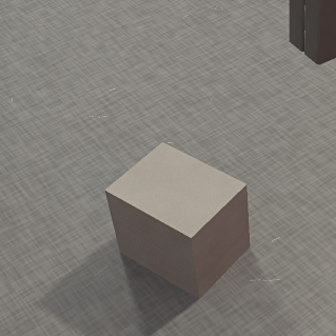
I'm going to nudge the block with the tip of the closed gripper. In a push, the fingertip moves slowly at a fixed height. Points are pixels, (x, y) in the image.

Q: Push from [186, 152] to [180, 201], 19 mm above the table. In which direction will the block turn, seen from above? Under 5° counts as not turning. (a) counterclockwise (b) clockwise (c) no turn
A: a
